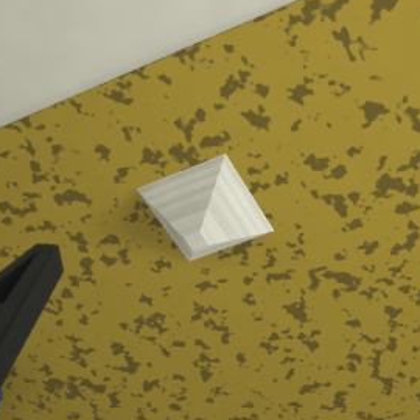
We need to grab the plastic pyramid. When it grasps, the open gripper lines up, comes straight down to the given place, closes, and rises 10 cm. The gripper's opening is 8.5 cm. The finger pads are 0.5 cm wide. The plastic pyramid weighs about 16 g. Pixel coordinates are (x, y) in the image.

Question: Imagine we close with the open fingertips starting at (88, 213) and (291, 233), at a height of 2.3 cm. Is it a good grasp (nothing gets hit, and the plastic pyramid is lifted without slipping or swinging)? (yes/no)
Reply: no
